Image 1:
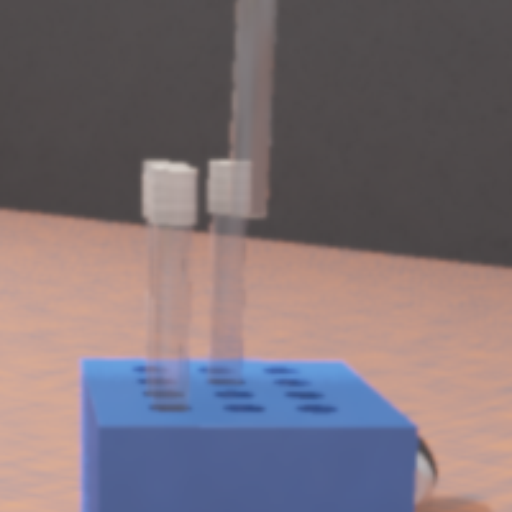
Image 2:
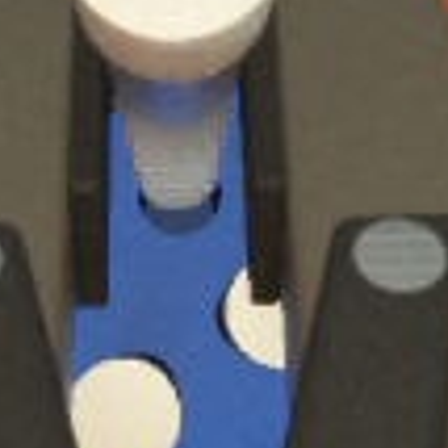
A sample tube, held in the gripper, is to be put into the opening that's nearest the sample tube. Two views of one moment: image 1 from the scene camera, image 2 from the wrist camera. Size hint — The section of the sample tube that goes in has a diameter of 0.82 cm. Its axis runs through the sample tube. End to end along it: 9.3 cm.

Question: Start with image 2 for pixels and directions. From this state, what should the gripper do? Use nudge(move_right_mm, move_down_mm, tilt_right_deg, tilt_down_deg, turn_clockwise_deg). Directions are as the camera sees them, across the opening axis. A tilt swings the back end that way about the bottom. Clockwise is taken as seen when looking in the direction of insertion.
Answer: nudge(0.3, -0.7, 0, 1, 0)
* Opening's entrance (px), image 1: (244, 408)
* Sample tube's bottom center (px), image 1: (247, 215)
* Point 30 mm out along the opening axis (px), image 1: (248, 273)
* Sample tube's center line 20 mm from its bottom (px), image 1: (251, 120)
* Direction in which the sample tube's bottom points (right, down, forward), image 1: [-0.06, 0.95, 0.30]
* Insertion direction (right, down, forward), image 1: [-0.04, 0.96, 0.29]
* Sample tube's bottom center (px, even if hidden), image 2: (176, 167)
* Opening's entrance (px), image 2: (179, 193)
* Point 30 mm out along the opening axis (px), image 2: (179, 171)
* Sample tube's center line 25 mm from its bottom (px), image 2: (175, 133)
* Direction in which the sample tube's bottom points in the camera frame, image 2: [0.01, 0.23, 0.97]
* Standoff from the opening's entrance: 42.2 mm
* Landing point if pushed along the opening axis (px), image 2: (176, 199)
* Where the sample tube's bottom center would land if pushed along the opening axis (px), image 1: (241, 407)
